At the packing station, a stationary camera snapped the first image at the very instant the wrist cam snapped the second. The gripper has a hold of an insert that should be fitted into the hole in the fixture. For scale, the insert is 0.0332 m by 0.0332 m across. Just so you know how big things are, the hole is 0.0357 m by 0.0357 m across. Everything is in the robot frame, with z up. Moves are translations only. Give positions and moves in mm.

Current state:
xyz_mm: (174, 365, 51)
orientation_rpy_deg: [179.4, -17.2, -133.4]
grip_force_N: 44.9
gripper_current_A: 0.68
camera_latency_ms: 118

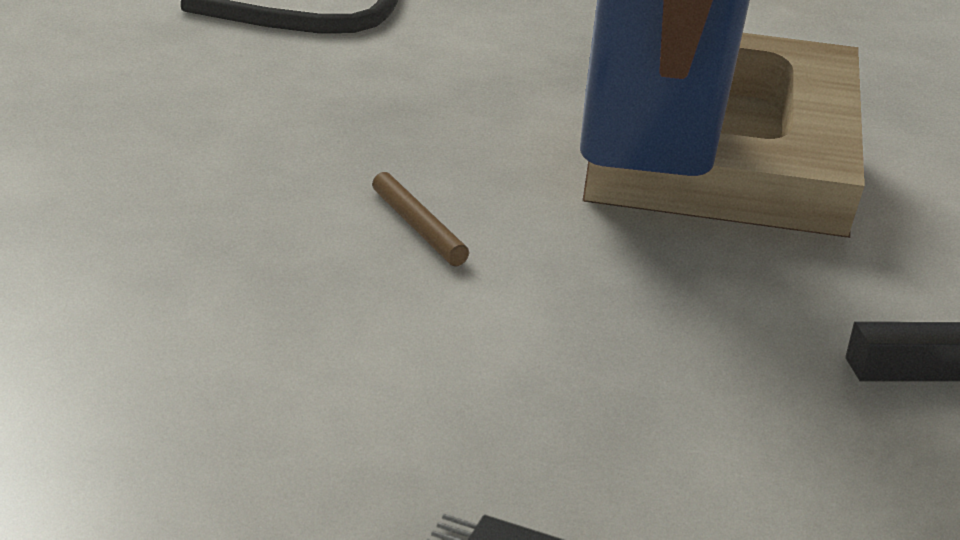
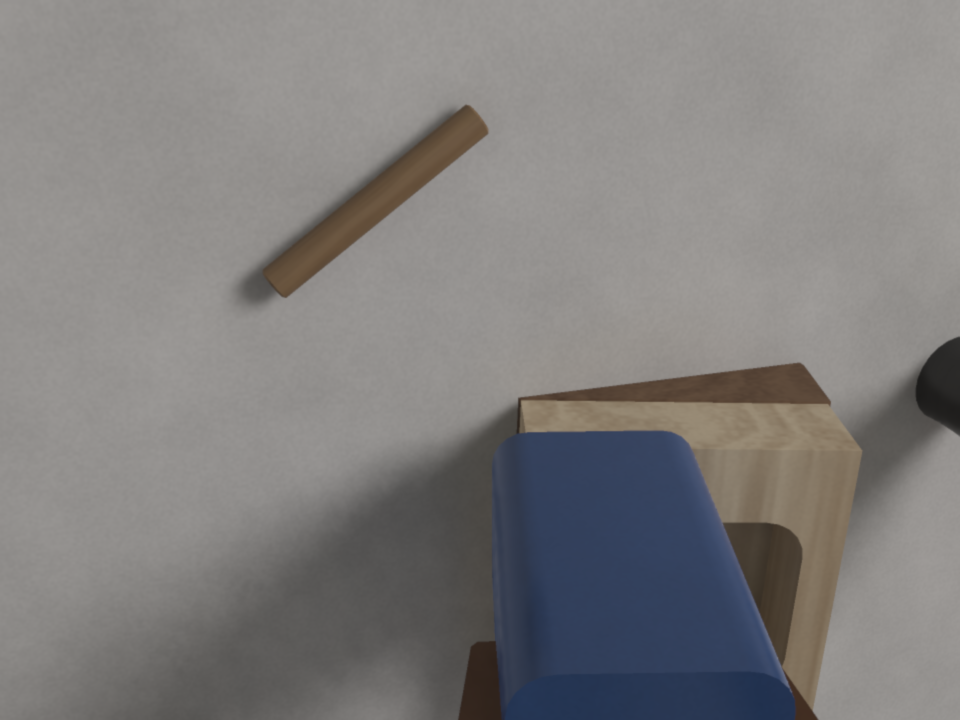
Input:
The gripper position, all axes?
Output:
(174, 365, 51)
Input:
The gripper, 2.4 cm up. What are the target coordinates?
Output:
(174, 365, 75)
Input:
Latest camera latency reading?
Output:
118 ms
